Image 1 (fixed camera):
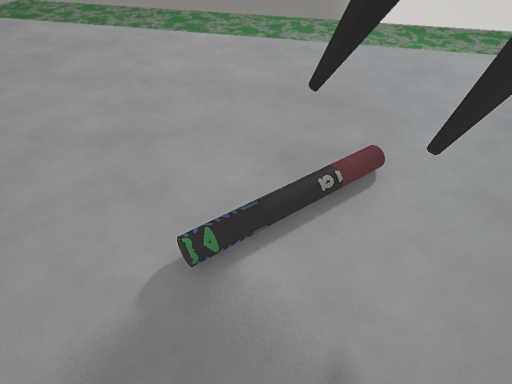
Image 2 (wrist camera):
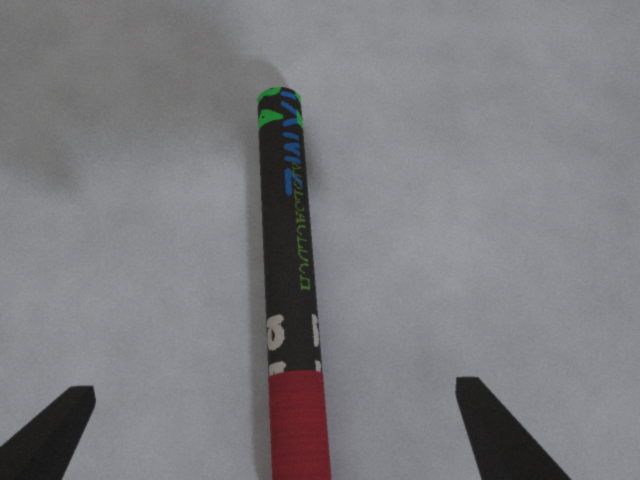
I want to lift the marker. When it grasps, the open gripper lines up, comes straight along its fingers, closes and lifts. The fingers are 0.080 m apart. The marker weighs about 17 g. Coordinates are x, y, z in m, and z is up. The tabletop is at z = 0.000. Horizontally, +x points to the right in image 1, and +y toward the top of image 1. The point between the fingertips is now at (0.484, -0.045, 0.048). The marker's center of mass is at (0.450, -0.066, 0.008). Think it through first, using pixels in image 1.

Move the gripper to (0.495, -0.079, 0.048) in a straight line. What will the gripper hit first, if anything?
Path of the gripper's tip: (362, 115) to (403, 150)
Height above the table: 0.048 m to 0.048 m
Nothing is in the way.
Answer: Nothing
